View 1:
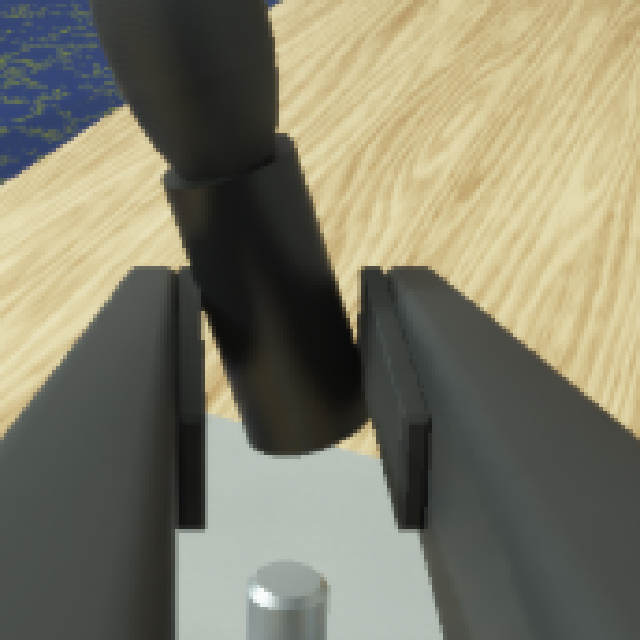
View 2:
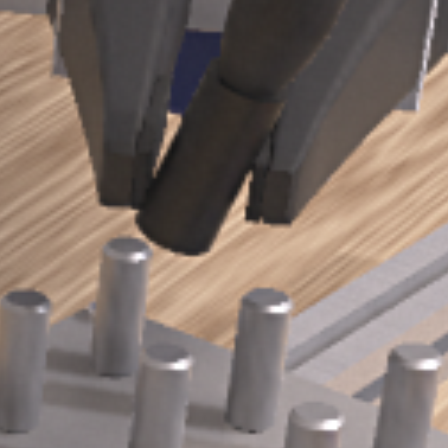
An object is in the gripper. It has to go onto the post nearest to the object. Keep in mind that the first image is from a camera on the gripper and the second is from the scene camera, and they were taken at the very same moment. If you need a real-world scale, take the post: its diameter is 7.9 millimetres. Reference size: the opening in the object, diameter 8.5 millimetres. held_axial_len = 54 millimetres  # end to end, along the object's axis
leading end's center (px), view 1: (311, 423)
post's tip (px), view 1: (287, 578)
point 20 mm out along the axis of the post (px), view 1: (292, 390)
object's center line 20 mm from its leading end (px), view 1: (247, 224)
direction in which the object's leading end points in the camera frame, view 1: [0.30, 0.93, 0.23]
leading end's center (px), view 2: (172, 233)
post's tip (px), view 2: (167, 352)
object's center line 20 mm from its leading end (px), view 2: (230, 117)
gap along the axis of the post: 18.1 mm
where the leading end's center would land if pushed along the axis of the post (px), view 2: (158, 343)
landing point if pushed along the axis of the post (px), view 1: (306, 595)
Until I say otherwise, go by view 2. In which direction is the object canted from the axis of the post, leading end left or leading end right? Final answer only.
left
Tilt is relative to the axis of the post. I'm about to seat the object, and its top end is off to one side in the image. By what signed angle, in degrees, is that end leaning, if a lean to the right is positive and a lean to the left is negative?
17.2°
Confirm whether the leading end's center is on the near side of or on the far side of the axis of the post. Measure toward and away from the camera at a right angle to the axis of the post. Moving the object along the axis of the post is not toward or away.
far side
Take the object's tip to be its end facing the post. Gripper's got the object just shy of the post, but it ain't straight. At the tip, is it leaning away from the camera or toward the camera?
Away
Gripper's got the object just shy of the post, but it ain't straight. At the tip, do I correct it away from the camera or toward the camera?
Toward
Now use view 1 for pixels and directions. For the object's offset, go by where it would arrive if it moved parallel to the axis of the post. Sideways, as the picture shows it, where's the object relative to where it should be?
Too far right
